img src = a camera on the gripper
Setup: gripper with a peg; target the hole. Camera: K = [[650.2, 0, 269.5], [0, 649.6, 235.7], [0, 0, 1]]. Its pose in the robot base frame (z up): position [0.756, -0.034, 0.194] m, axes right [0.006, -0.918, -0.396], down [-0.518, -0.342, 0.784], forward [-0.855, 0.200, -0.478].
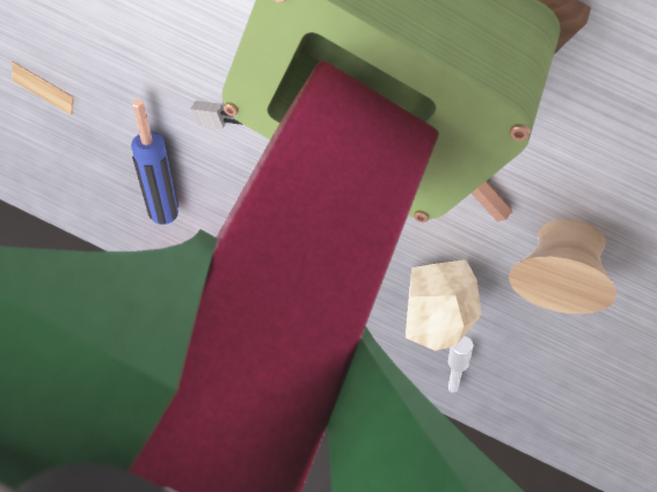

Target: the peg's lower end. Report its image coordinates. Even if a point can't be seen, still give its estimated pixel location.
[353, 129]

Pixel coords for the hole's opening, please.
[345, 110]

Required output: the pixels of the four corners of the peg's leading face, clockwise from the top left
[324, 59], [438, 129], [376, 188], [279, 129]

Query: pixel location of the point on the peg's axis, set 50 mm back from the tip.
[293, 254]

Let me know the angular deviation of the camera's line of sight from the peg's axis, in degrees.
50.0°

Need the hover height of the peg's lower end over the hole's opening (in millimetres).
4 mm

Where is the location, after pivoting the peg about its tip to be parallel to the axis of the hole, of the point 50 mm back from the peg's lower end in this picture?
[293, 254]

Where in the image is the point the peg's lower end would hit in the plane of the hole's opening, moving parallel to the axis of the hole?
[356, 122]

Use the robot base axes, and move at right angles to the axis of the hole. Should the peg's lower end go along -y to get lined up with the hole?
No

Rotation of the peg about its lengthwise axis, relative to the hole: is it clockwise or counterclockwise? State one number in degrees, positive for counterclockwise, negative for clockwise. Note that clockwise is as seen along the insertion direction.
-2.2

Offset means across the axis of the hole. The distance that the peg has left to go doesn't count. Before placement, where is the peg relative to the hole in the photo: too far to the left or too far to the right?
It's too far to the right.

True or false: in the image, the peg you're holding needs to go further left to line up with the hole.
True

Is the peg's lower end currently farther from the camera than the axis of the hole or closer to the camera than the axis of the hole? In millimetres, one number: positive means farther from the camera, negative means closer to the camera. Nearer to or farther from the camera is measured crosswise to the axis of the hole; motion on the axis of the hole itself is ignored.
3

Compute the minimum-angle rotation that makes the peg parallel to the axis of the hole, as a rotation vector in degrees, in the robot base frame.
[0, 0, 0]

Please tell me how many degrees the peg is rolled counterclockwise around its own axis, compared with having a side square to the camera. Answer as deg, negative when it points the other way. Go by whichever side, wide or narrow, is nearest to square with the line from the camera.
-9.5

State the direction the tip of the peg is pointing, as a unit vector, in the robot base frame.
[0.00, 0.00, -1.00]

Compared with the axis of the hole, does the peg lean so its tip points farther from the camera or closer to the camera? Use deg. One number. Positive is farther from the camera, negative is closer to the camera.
0.0

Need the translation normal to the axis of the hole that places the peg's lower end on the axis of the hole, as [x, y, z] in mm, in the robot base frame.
[3.7, 4.4, 0.0]
